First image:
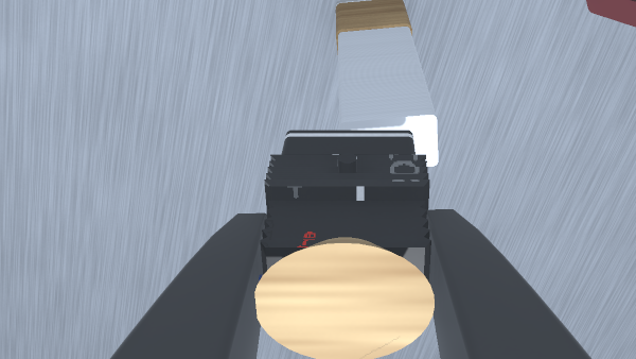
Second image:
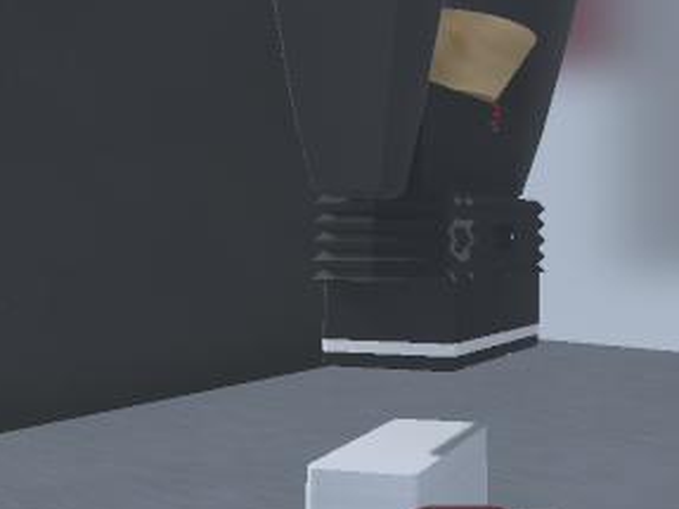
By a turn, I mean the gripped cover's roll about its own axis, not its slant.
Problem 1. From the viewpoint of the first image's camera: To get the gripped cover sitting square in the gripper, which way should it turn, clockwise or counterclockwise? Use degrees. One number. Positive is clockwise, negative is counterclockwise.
0
